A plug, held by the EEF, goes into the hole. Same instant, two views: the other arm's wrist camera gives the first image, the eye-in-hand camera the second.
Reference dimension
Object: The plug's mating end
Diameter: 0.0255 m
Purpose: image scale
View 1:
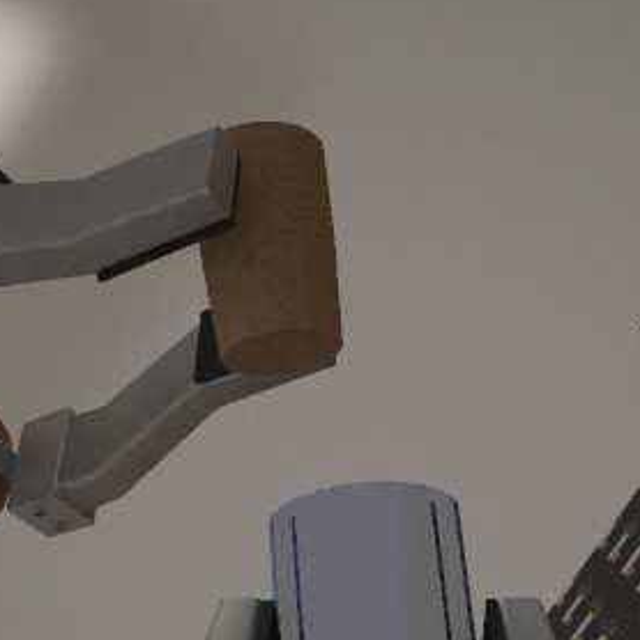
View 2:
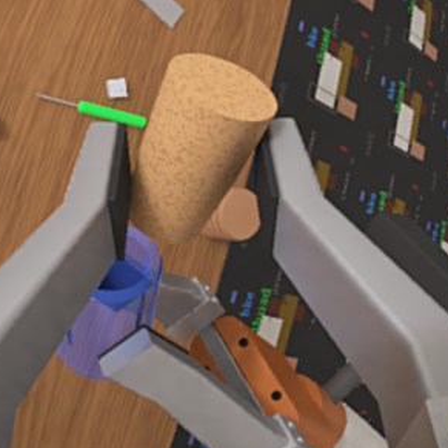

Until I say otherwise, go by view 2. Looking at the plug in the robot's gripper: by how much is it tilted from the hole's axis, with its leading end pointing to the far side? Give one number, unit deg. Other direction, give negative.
-1

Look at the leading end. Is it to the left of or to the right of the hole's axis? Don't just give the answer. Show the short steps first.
Leading end at (163, 213), hole at (108, 259)
Gap along the axis ≈ 29.4 mm
Pushed straight in, it lands at (152, 282)
Its miss has a component of 45.9 px right
Scale that way ≈ 3.26 px/mm
Offset = 45.9 / 3.26 = 14.1 mm
Final answer: Right

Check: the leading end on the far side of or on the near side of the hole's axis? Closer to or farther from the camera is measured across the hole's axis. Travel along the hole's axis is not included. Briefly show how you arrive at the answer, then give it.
View 2: leading end at (163, 213), hole at (108, 259)
View 1: leading end at (282, 353), hole at (363, 517)
Let g be the gap along the axis, d the offset away from view 2's camera, and s the offset to the right in view 2
s ≈ 14.1 mm
In view 2 it looks 13.7 mm out along the axis: 0.67 g + 0.74 d - 0.04 s = 13.7
In view 1 it looks -11.8 mm across the axis (right is positive): 0.93 d - 0.37 s = -11.8
Solving: g = 29.1 mm, d = -7.1 mm
Final answer: Near side
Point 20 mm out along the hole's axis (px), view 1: (354, 418)
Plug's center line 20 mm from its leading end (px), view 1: (269, 256)
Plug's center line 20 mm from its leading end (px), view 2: (189, 158)
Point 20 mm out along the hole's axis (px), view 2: (113, 213)
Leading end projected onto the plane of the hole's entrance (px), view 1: (290, 503)
